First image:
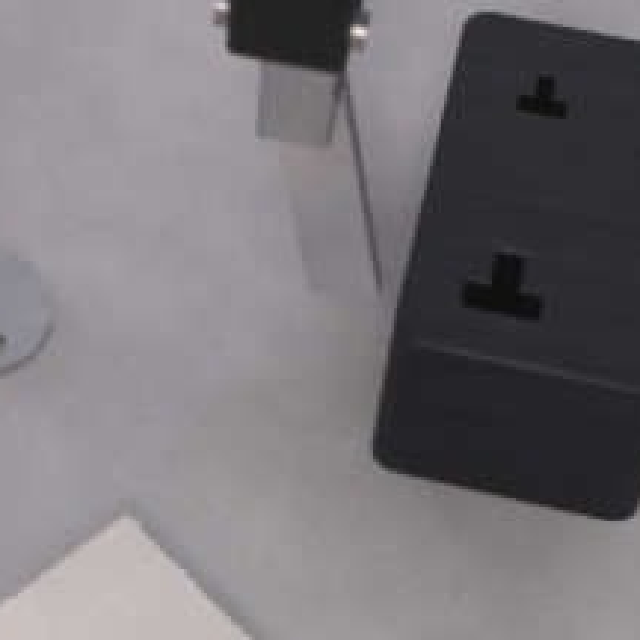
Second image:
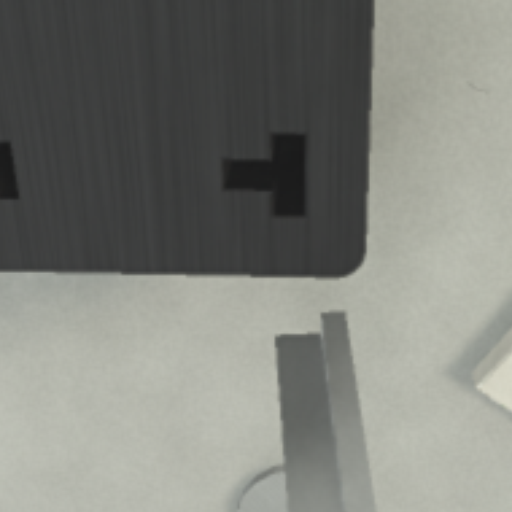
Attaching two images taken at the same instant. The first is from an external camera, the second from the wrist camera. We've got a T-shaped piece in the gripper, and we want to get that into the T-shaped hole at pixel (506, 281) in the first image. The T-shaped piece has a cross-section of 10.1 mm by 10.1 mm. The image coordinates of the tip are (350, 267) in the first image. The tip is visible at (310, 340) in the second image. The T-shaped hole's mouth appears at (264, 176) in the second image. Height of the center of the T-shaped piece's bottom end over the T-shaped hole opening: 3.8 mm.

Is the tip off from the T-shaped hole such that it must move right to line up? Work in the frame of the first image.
yes

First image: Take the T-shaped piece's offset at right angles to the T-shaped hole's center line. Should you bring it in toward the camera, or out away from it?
Out away from it

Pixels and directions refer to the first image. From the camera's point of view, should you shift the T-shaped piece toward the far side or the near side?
The far side

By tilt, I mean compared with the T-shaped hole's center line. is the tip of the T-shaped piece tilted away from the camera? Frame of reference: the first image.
yes

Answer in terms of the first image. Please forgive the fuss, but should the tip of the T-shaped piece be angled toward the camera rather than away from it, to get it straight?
Yes

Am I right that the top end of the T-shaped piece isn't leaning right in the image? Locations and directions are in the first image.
Yes

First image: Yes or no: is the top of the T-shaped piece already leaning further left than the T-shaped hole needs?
yes
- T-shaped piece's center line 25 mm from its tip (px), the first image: (331, 168)
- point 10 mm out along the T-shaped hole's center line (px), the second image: (259, 203)
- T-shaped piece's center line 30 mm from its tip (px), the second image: (326, 487)
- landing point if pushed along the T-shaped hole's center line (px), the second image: (310, 329)
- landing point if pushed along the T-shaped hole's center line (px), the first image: (348, 282)

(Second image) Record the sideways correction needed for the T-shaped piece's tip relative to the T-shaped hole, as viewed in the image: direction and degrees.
Right, 7°
